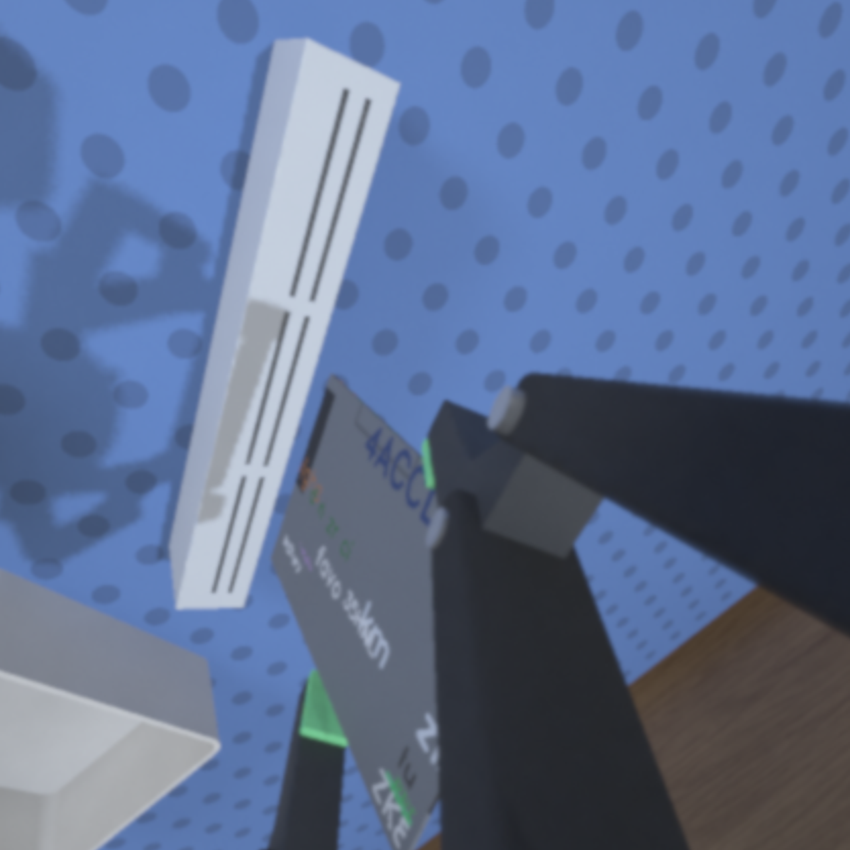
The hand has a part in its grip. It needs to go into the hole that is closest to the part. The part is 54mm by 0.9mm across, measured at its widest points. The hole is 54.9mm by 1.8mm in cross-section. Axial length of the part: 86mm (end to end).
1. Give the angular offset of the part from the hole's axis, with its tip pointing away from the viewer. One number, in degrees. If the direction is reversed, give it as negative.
6
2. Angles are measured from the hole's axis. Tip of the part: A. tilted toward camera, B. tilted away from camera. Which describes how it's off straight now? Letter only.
B
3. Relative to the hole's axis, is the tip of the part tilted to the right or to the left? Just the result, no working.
left
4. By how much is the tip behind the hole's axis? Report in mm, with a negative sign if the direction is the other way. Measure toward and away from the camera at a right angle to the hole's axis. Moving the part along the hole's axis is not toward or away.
0.1
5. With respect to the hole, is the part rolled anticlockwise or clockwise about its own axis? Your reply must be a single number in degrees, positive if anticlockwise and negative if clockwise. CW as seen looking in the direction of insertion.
-4
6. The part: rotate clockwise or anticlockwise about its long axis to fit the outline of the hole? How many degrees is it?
4° anticlockwise
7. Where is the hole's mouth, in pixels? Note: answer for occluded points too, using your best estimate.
(266, 393)
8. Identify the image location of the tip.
(300, 470)
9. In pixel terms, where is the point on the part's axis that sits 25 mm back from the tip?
(330, 518)
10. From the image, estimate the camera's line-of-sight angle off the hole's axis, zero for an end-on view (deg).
29
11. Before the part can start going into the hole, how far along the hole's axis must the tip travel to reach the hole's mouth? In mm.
45.0 mm
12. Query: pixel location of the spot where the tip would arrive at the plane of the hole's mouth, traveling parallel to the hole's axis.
(266, 393)
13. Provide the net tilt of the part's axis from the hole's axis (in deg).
8
